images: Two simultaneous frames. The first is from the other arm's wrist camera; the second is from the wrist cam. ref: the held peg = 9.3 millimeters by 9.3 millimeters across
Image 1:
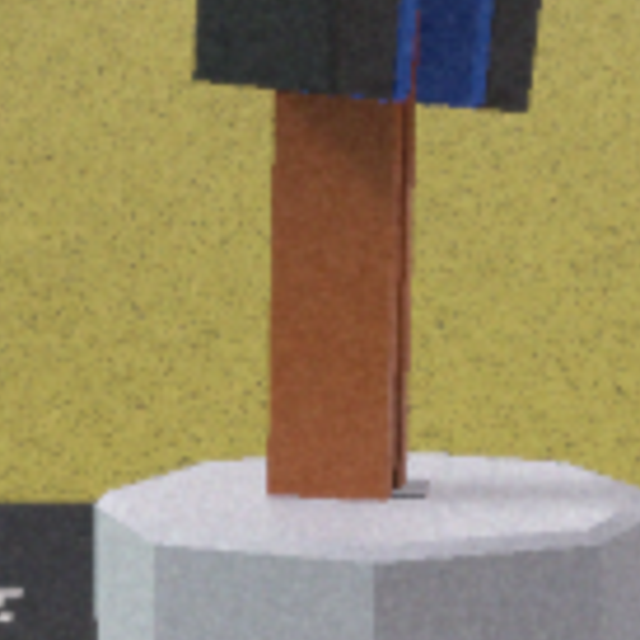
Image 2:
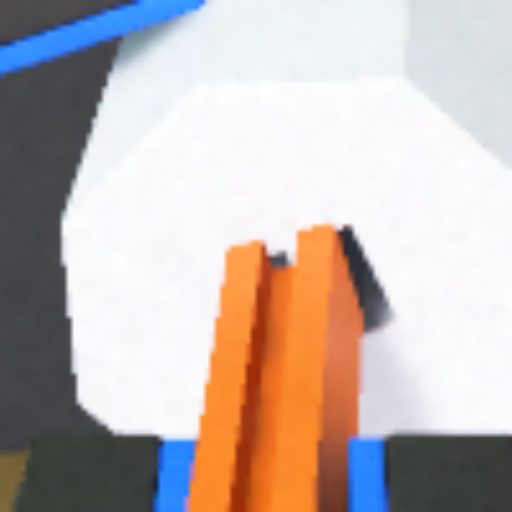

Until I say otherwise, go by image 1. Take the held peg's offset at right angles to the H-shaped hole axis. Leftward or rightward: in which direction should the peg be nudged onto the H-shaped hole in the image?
Rightward
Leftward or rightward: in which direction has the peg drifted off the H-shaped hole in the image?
Leftward
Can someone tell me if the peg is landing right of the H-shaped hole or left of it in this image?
It's landing left of it.
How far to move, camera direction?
1 mm away from the camera.
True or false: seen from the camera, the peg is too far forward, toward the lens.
True
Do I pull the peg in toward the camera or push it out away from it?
Push it out away from the camera, 1 mm.
